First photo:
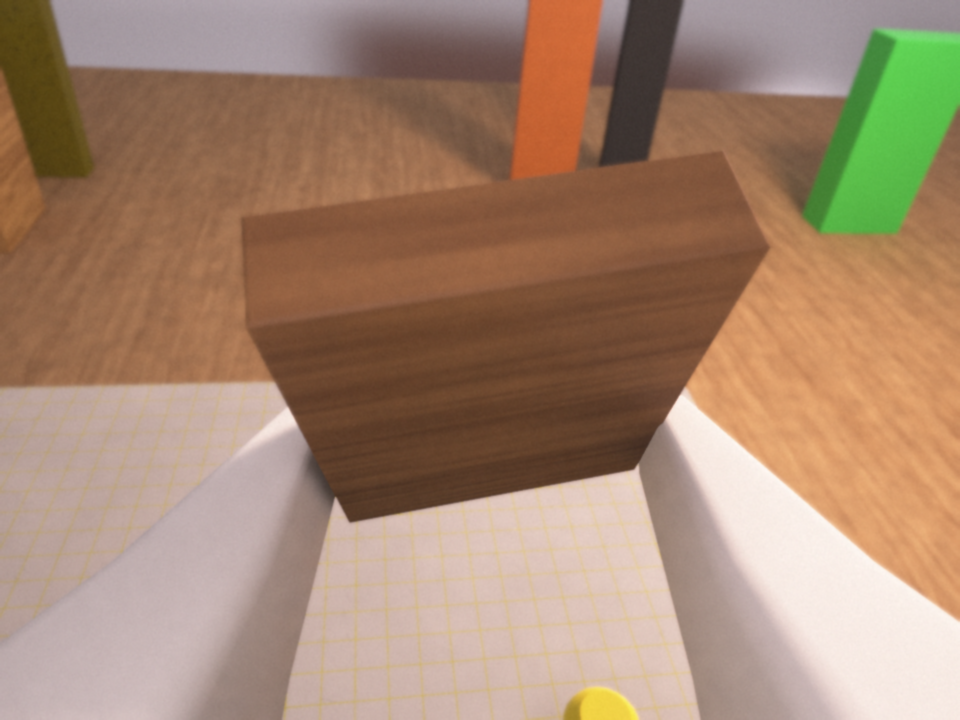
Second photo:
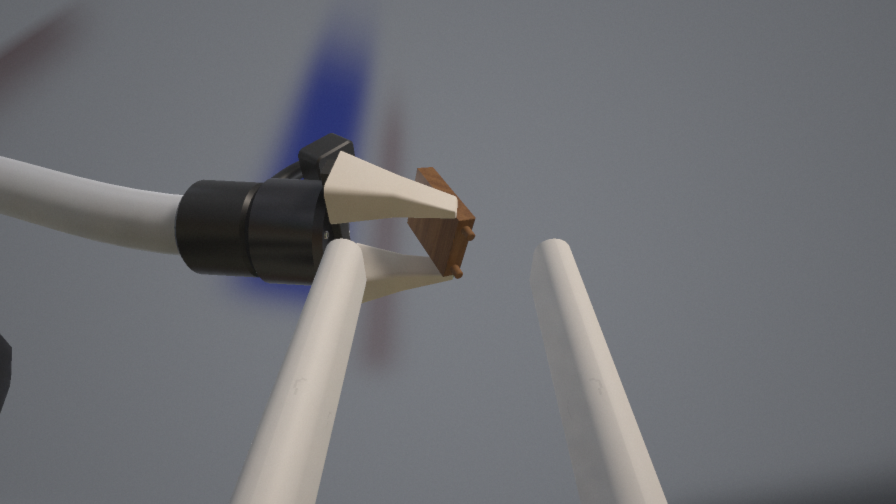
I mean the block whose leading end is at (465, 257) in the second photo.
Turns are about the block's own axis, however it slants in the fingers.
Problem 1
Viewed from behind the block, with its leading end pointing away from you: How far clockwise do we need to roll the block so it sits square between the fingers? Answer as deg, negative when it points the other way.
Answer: 11
